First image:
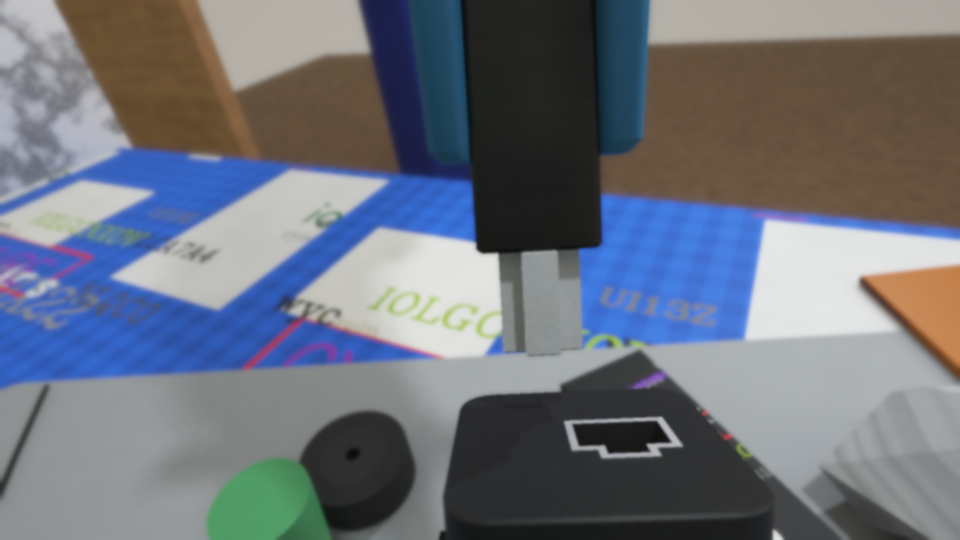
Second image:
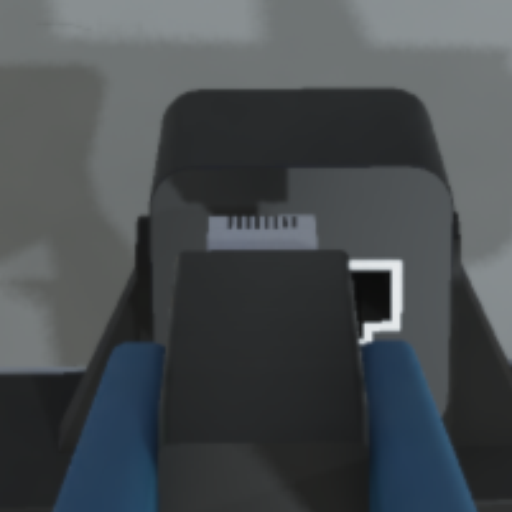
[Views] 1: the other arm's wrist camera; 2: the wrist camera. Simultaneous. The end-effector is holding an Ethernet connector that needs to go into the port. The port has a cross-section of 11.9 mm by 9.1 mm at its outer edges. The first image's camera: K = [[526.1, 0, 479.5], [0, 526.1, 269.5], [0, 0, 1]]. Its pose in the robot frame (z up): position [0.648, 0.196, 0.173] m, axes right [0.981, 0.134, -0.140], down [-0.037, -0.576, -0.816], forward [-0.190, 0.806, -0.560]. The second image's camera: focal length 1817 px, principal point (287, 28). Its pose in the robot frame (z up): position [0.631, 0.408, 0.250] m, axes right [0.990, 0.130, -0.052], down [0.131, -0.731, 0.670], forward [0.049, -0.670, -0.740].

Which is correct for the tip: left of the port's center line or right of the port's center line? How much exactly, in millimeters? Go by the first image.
Left, 10.6 mm
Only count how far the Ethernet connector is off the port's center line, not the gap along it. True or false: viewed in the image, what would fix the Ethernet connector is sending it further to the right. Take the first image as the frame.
True
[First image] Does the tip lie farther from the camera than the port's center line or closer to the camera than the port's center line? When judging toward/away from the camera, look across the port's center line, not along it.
Farther
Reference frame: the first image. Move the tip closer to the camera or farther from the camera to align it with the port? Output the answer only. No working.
Closer
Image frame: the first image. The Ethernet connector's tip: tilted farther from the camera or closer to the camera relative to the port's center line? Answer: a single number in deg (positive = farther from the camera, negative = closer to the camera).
0
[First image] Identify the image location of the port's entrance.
(619, 433)
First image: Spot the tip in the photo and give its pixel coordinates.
(541, 345)
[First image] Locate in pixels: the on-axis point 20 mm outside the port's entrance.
(615, 286)
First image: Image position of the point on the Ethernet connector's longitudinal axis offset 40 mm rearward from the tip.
(528, 73)
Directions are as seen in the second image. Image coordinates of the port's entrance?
(341, 296)
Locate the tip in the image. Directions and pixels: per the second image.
(262, 243)
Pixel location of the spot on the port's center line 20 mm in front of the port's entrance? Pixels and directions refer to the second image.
(350, 372)
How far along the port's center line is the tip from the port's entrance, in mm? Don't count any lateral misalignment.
9.5 mm
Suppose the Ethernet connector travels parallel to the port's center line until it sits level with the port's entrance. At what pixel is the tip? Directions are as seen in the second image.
(262, 211)
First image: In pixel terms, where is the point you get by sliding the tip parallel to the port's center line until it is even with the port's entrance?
(543, 404)
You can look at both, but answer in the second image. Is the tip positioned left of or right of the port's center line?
Left
